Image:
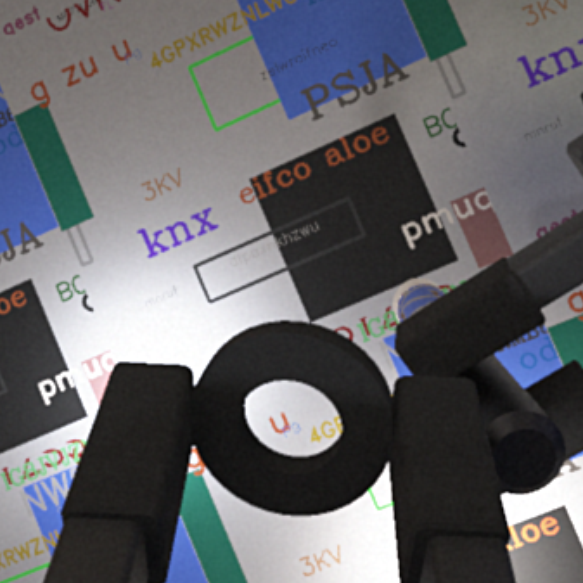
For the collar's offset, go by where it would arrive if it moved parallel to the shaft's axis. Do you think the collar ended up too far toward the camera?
Yes
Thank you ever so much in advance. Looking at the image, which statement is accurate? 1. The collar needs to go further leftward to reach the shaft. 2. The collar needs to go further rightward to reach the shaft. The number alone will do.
2
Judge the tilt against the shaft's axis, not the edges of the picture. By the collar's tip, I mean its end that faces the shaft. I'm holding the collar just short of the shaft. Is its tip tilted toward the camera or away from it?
Toward the camera.
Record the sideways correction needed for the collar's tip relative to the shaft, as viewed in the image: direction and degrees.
Left, 11°
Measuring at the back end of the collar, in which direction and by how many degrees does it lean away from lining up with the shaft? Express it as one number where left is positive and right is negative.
+11°
